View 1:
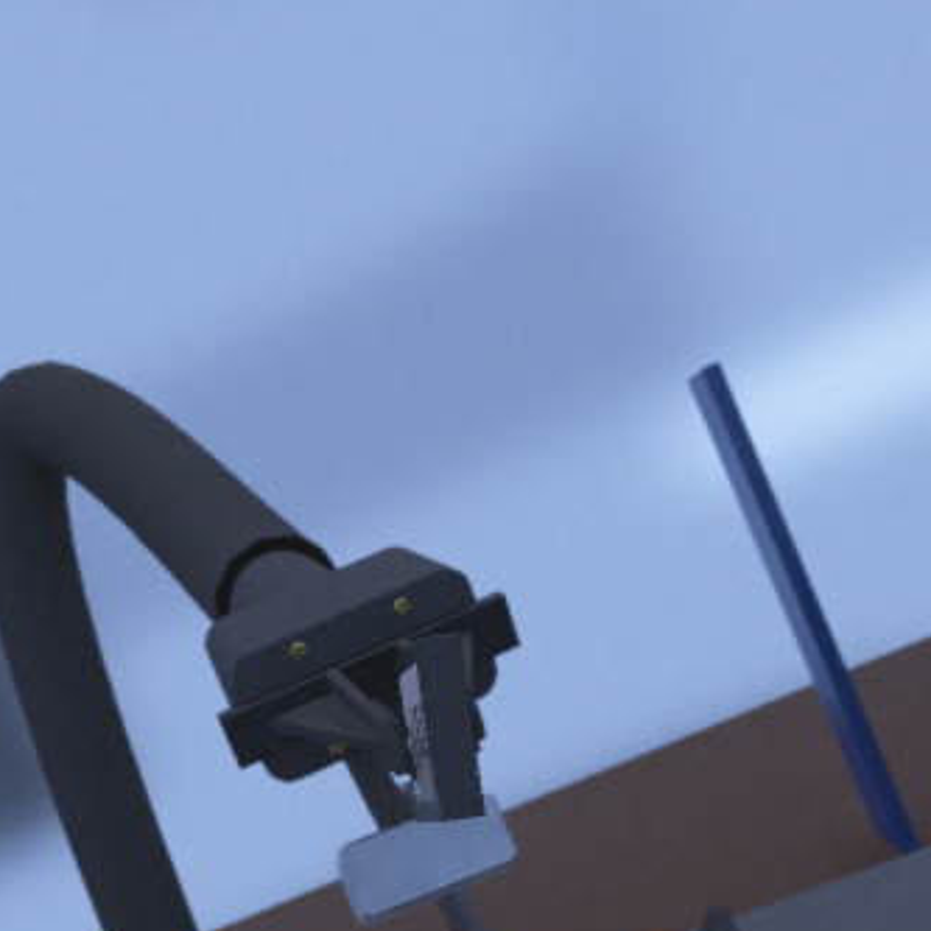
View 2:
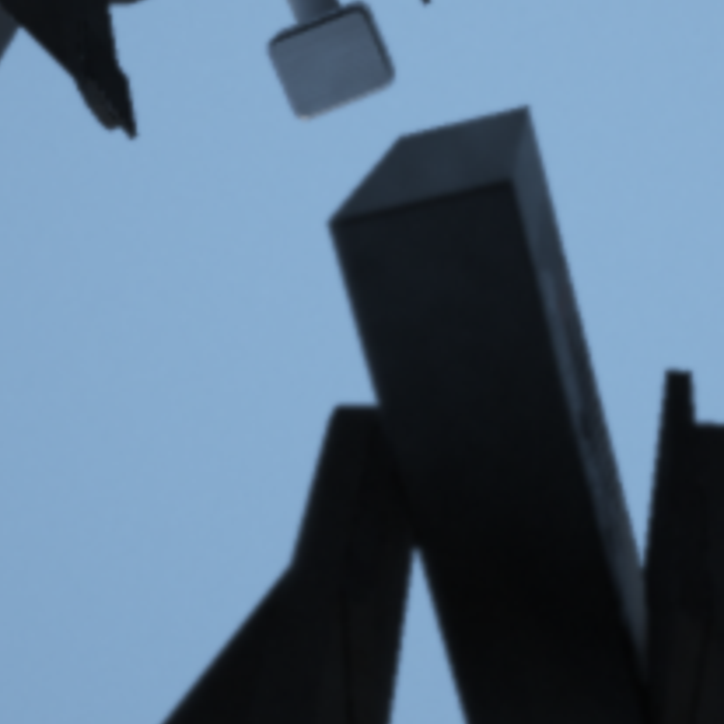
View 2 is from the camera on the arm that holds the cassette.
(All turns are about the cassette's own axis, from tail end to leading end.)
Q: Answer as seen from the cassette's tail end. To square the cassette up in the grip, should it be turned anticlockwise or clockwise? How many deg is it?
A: 17° clockwise
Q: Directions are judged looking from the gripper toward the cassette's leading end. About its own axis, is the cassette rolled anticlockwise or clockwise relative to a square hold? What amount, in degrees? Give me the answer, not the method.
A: 17° anticlockwise
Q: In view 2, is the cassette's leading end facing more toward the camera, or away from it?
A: away
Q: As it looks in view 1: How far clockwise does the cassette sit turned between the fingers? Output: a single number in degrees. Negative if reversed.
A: +17
